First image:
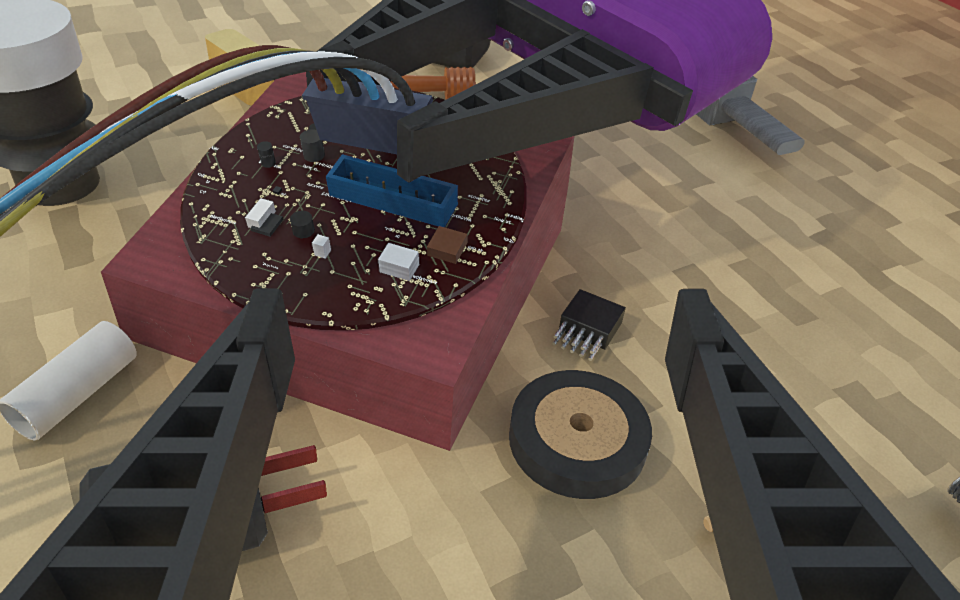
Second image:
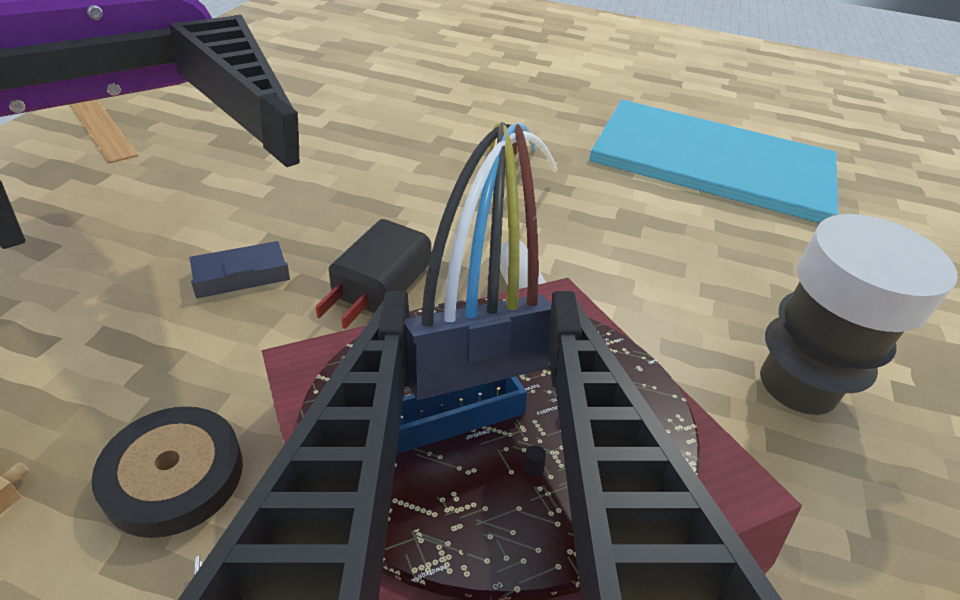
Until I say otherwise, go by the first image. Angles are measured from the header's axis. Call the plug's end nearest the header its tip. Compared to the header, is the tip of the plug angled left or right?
Right.
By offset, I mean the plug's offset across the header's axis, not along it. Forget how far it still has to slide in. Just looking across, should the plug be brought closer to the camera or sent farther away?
closer
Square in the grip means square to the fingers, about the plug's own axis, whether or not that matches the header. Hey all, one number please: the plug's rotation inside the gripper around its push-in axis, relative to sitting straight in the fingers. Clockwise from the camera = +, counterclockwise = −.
-25°
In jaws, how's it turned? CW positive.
-25°
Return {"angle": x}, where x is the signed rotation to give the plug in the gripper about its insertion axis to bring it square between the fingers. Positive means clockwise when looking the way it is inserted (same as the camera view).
{"angle": 25}
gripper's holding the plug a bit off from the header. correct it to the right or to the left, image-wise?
to the right
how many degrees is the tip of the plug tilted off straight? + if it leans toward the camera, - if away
-3°
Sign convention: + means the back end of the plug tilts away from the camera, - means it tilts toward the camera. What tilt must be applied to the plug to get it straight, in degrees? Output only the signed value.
+3
